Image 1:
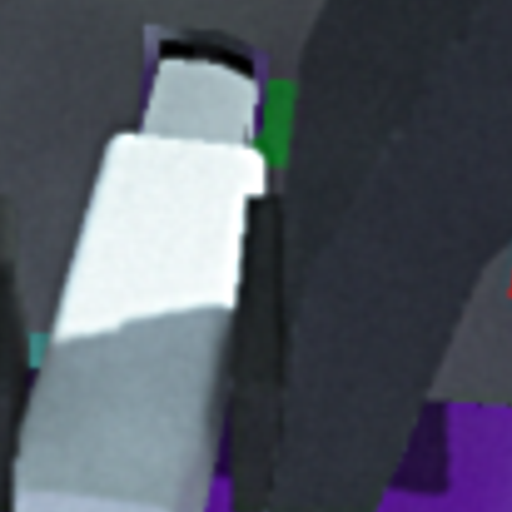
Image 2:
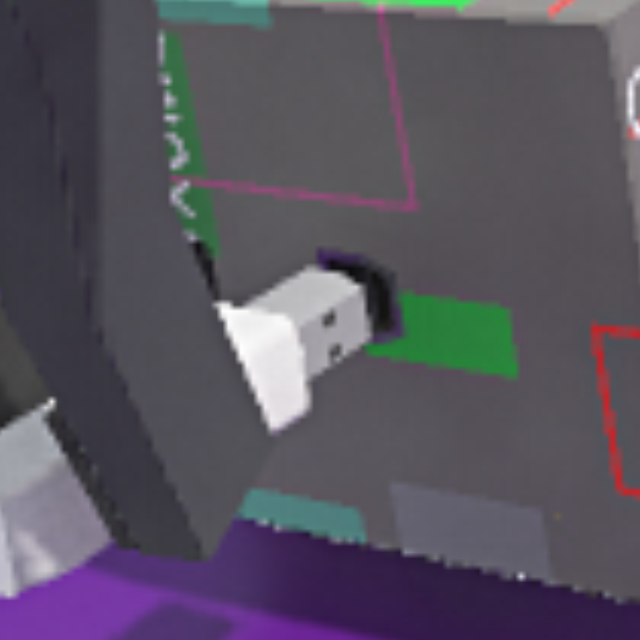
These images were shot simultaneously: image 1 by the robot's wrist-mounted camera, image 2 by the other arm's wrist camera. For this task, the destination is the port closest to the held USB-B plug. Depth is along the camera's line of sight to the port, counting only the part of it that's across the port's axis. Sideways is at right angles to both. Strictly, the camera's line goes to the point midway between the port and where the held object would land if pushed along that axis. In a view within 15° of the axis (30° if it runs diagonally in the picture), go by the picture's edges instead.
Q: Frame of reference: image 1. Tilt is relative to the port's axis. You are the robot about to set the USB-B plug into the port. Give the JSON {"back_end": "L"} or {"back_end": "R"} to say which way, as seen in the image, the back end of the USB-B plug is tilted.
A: {"back_end": "L"}

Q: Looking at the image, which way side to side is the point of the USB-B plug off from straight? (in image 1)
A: Right

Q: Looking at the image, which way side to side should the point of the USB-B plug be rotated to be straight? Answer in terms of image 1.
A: Left

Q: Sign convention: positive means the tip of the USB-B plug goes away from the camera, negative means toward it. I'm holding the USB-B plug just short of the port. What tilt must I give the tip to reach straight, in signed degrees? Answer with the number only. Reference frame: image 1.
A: -3

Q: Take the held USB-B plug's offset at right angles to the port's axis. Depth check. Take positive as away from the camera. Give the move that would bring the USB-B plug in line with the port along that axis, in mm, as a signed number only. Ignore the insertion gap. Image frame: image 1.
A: +1

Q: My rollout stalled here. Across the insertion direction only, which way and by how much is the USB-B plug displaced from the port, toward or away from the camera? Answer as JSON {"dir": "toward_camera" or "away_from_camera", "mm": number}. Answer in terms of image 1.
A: {"dir": "toward_camera", "mm": 1}

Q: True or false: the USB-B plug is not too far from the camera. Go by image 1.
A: True
